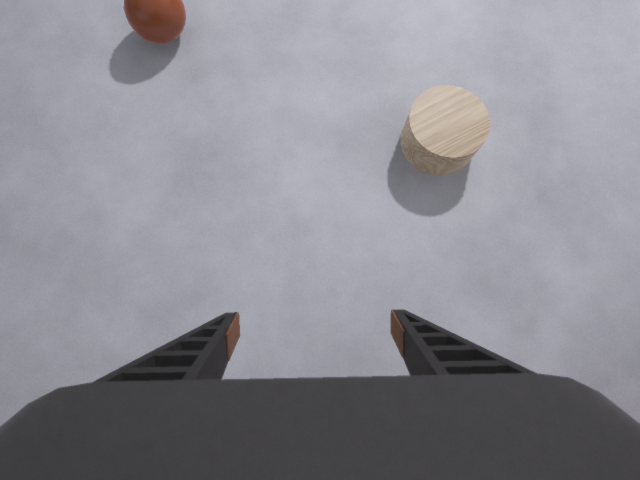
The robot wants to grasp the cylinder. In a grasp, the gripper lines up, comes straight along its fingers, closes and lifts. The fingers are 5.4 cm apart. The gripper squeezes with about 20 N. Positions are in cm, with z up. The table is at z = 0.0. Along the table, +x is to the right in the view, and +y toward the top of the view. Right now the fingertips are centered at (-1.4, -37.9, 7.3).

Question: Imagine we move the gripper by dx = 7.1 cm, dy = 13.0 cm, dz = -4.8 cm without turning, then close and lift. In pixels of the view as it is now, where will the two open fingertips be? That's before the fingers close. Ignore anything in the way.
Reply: (394, 90) and (491, 89)

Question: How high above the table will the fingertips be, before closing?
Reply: 2.5 cm

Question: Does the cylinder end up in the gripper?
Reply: No

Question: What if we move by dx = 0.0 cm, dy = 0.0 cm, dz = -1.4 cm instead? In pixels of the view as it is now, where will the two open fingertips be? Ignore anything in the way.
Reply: (246, 325) and (383, 323)

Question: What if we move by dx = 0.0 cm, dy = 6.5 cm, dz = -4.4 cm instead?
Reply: (262, 196) and (369, 194)

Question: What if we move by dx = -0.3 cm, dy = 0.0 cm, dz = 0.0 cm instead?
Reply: (231, 323) and (381, 321)

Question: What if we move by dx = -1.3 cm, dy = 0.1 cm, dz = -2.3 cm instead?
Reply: (218, 323) and (349, 320)

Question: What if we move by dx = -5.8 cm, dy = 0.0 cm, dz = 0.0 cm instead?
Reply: (77, 323) and (229, 321)

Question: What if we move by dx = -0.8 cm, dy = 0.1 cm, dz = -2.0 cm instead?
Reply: (229, 323) and (361, 321)

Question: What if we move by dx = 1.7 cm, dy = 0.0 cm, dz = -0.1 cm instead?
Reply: (288, 324) and (438, 321)

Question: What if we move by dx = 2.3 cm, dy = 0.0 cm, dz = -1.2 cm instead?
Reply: (303, 325) and (443, 322)
